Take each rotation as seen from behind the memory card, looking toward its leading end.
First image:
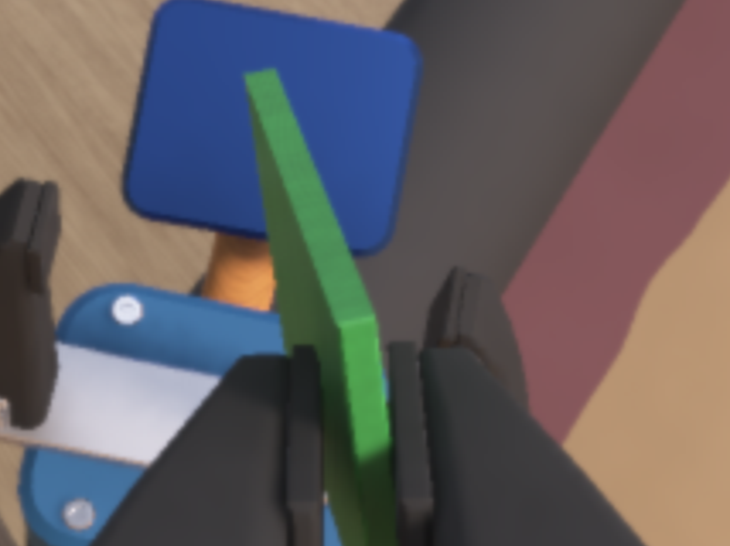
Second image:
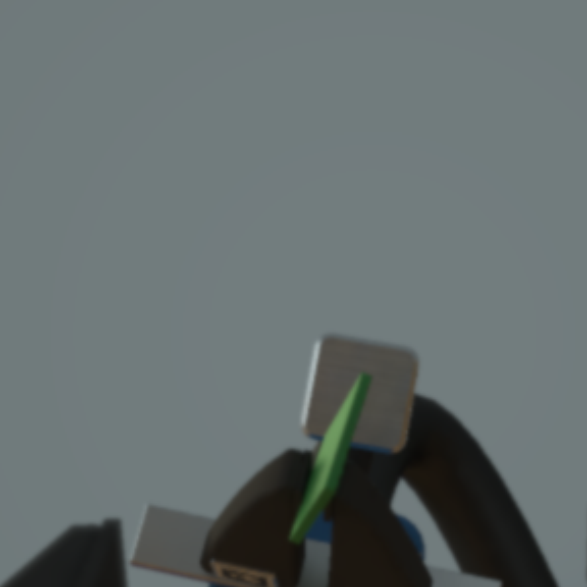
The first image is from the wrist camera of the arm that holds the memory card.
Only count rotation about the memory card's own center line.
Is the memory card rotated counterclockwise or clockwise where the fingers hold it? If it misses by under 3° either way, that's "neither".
Counterclockwise
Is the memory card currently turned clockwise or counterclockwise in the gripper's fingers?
Counterclockwise
